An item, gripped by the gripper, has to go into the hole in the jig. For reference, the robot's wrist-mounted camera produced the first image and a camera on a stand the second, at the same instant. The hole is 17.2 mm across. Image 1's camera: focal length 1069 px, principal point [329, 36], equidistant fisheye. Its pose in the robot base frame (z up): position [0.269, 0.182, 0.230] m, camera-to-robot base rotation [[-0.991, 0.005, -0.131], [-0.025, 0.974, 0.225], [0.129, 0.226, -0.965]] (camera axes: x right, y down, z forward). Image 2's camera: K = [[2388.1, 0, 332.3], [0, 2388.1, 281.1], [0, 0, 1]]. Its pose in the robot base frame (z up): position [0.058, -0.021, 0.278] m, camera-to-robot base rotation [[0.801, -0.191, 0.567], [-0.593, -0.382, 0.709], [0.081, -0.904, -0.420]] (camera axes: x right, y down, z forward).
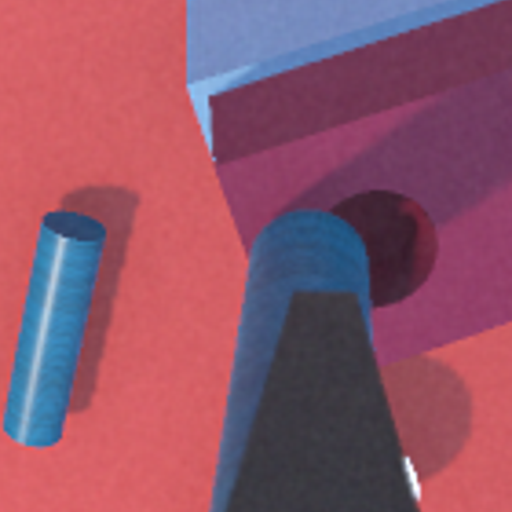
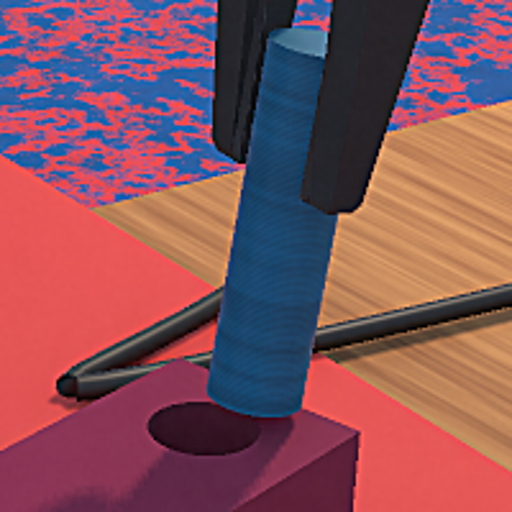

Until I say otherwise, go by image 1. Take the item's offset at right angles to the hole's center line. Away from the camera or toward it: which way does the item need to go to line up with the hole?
away
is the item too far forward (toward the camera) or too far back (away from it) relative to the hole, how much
too far forward, 2.9 mm
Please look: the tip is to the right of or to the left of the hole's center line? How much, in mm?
left, 8.6 mm
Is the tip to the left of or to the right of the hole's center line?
left
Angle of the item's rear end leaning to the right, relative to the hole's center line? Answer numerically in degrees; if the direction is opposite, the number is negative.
-7
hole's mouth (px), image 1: [374, 250]
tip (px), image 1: [308, 263]
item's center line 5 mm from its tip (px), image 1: [307, 281]
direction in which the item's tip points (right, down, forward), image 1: [0.00, -0.23, 0.97]
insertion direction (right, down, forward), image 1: [-0.13, -0.23, 0.97]
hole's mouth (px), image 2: [203, 428]
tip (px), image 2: [254, 396]
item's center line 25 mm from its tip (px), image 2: [281, 245]
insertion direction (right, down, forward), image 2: [-0.08, 0.90, 0.42]
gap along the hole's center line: 3.3 mm
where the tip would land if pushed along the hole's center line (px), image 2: [252, 415]
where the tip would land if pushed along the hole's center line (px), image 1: [305, 253]
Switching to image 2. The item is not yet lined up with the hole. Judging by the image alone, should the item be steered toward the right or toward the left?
Toward the left
